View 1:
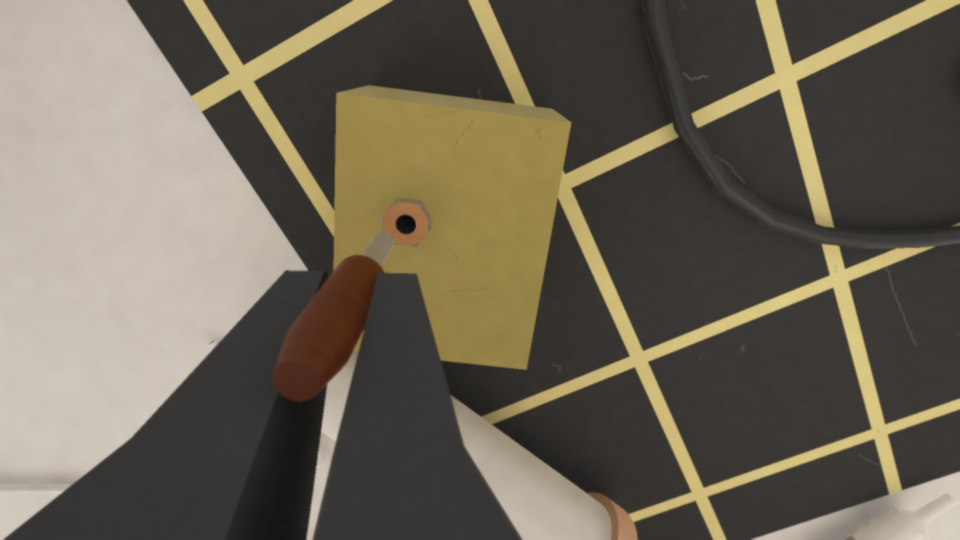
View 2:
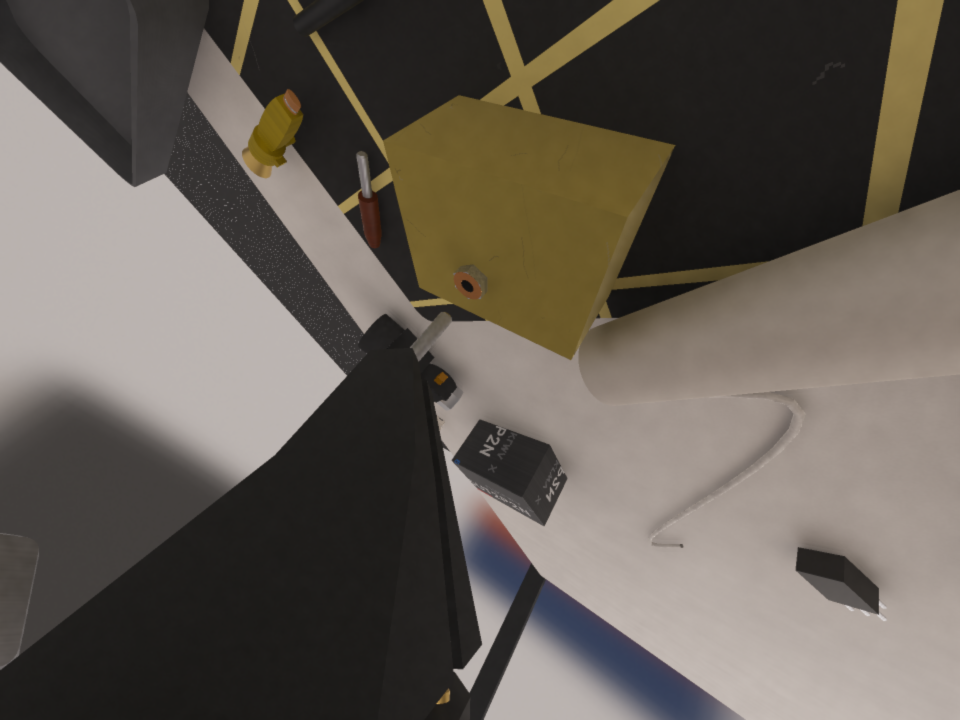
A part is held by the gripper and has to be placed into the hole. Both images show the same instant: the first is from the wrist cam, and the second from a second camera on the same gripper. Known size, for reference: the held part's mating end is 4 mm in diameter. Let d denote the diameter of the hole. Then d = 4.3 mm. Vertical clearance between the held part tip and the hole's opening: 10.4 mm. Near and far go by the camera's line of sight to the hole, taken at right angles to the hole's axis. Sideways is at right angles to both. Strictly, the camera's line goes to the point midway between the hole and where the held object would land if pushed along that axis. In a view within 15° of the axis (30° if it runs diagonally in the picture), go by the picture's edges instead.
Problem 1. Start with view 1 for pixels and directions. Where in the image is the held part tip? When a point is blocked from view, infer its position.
[384, 240]
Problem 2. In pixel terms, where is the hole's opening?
[405, 224]
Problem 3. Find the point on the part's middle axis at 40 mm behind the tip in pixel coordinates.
[313, 354]
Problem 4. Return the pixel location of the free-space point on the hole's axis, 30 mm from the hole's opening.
[378, 282]
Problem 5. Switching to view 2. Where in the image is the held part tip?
[447, 316]
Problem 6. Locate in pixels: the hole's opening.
[467, 286]
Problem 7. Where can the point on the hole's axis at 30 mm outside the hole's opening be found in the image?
[397, 361]
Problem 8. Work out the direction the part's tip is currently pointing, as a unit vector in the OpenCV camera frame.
[0.53, -0.73, 0.42]
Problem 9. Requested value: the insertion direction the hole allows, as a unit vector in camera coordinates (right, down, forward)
[0.54, -0.71, 0.45]
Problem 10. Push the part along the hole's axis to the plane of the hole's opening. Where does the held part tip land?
[468, 292]
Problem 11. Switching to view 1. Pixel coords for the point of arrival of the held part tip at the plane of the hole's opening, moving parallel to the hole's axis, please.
[393, 223]
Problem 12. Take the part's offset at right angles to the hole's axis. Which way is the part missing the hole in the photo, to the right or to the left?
It's missing it to the left.
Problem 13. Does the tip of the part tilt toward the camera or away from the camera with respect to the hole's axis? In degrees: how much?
toward, 1 degree
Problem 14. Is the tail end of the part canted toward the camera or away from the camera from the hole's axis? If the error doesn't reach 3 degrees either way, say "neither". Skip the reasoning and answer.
neither
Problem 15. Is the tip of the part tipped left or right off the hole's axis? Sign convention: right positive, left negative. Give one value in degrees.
1
